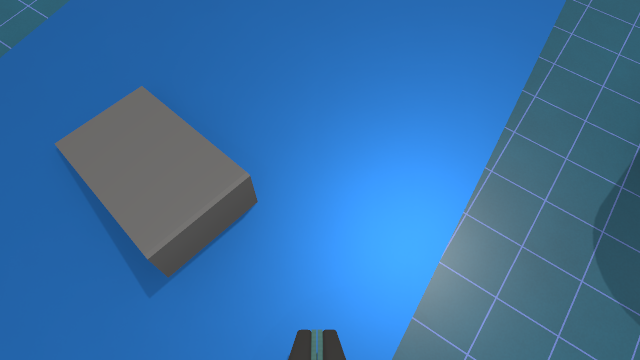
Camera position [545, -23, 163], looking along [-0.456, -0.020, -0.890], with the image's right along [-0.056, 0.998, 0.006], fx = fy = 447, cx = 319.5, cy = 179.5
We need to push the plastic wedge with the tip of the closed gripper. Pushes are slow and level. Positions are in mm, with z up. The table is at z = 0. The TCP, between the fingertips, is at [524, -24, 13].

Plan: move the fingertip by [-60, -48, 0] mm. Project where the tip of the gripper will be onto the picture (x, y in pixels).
[202, 166]

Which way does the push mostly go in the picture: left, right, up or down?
up

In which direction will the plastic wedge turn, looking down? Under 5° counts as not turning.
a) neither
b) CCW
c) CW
b

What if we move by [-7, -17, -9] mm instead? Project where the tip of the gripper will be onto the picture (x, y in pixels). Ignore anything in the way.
[268, 315]

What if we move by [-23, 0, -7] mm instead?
[320, 272]

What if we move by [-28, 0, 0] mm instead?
[321, 252]

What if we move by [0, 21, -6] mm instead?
[378, 343]
